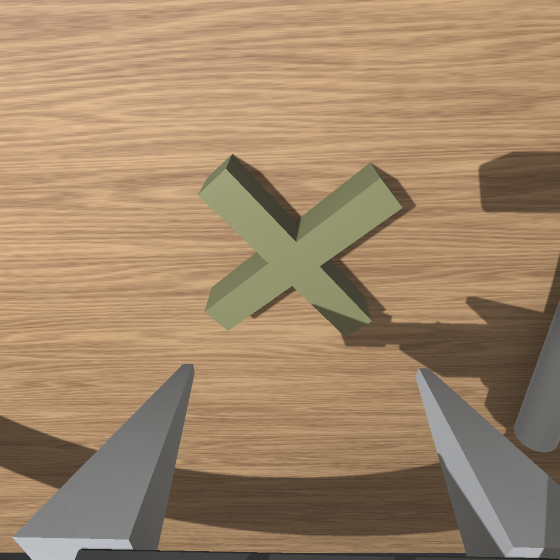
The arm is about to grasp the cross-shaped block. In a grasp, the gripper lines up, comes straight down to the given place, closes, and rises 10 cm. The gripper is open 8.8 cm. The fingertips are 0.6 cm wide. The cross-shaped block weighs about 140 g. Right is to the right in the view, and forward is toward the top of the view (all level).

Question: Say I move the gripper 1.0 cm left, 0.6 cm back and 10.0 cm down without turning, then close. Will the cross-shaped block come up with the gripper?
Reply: Yes.

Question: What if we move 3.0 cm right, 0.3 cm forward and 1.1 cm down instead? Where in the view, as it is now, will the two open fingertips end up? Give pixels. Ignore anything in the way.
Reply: (270, 343) and (483, 347)

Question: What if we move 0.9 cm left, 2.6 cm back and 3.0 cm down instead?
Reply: (194, 359) and (370, 362)

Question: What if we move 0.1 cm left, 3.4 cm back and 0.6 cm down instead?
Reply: (204, 408) and (396, 412)

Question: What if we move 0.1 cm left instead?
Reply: (191, 368) and (414, 372)

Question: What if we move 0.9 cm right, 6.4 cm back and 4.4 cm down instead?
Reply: (238, 387) and (388, 389)

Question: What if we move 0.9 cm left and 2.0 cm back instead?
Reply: (177, 400) and (385, 404)

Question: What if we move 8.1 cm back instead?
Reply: (214, 477) and (384, 481)
